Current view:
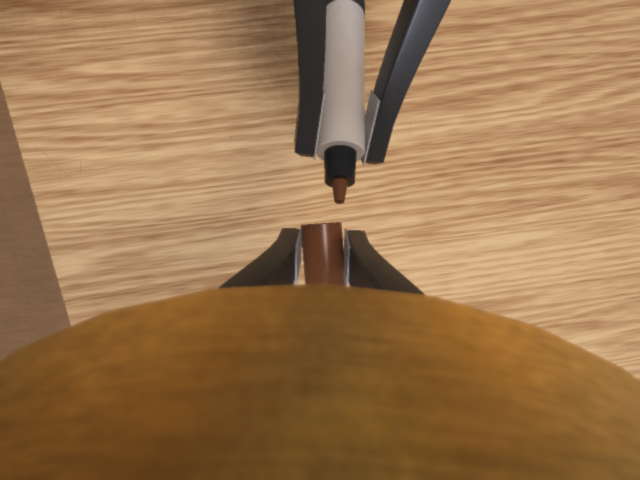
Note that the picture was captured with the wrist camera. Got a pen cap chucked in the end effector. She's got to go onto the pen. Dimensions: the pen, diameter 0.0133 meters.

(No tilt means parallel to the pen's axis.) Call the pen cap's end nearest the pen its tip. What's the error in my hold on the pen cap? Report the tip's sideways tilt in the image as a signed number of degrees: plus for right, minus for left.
-6°
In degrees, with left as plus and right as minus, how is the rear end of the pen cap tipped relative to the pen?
-6°
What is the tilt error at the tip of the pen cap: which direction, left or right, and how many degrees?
Left, 6°
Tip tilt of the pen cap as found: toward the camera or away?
As found, the tip is tilted 19° toward the camera.
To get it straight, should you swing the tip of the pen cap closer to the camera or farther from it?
farther
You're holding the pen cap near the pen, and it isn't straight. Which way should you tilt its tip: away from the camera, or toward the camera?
away
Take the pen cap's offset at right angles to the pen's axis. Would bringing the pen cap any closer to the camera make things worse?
No
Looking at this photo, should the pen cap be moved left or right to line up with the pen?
It should be moved right.
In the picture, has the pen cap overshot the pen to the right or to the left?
It has overshot to the left.
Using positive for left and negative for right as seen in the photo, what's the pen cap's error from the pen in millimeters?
+7.2 mm
